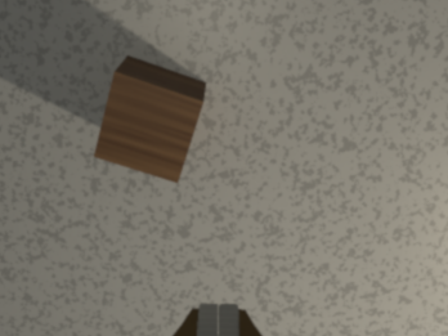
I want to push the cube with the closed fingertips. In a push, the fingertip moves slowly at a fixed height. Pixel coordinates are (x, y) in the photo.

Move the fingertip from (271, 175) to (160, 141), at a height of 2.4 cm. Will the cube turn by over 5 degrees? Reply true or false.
true
